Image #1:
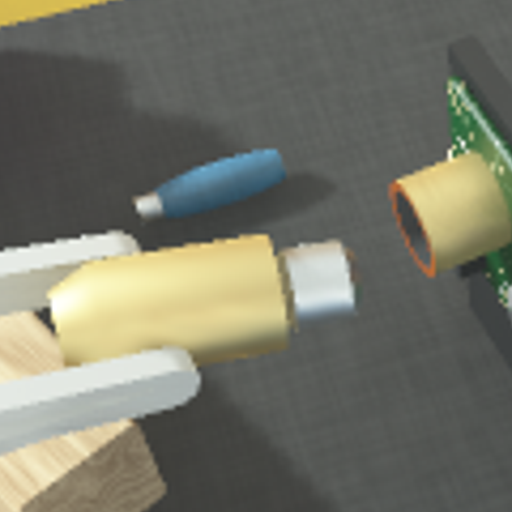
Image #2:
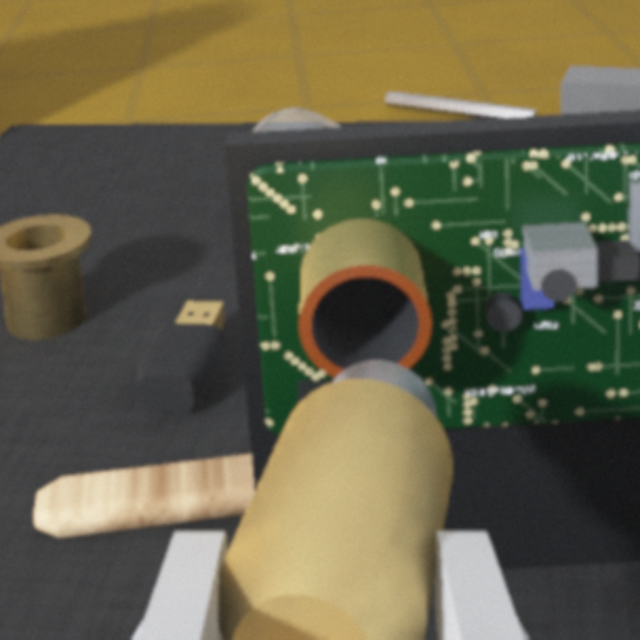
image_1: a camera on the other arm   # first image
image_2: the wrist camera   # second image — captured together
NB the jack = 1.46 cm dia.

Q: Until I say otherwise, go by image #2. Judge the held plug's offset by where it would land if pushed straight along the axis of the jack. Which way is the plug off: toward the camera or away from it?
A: Away from the camera, 4.8 mm.
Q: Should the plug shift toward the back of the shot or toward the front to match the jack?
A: Toward the front
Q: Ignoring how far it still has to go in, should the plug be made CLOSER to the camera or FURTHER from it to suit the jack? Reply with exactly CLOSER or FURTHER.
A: CLOSER
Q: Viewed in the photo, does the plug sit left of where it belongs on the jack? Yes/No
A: No
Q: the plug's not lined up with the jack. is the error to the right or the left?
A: to the right
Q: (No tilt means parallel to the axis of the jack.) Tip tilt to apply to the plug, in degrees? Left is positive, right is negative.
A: +11°
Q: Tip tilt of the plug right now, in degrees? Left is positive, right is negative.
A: -11°
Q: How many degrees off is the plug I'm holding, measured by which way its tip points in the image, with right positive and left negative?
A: 11°
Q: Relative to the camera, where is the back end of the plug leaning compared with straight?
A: Toward the camera
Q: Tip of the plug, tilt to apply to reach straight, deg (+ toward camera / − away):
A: 7°
